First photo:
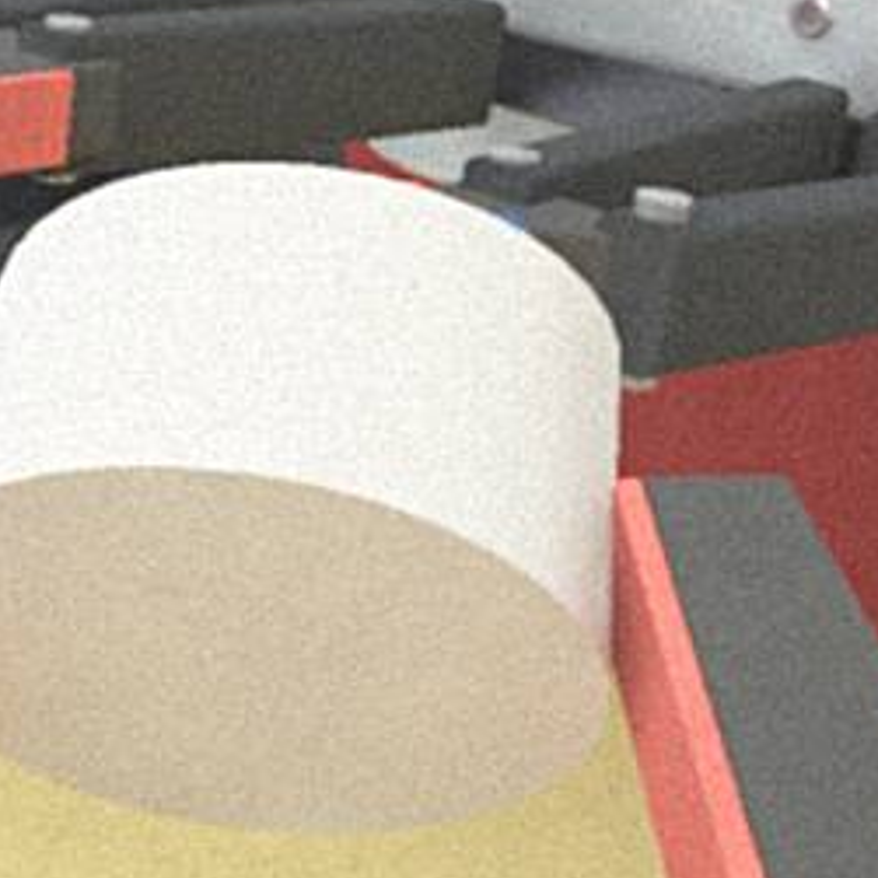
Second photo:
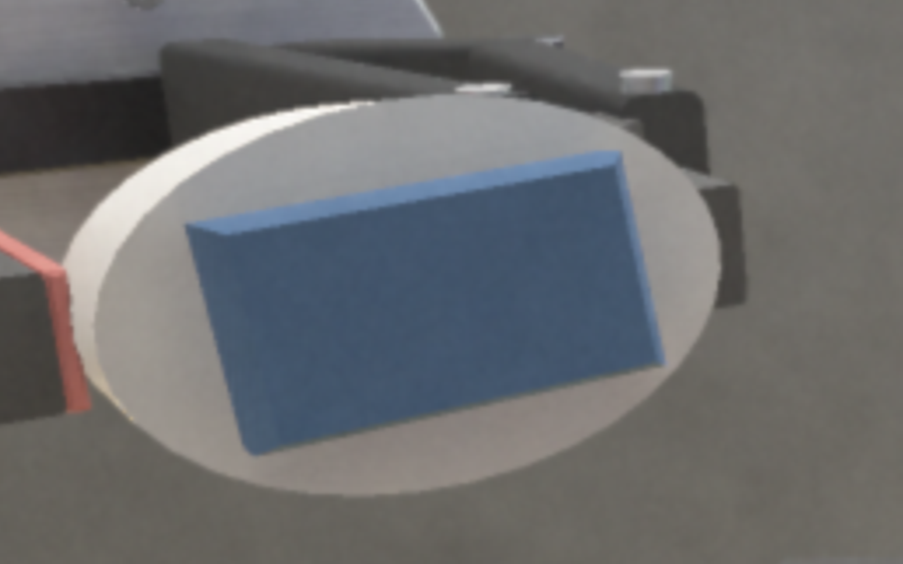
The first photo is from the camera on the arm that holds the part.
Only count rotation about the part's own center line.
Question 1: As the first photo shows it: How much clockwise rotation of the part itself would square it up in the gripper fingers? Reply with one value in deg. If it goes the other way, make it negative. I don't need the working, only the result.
-4
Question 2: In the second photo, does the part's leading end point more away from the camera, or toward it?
Toward
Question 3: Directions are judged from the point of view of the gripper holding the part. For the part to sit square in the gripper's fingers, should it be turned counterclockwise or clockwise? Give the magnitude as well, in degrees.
Counterclockwise, 4 deg
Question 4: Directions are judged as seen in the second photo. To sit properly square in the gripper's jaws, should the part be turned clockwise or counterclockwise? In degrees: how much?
Clockwise, 4 deg
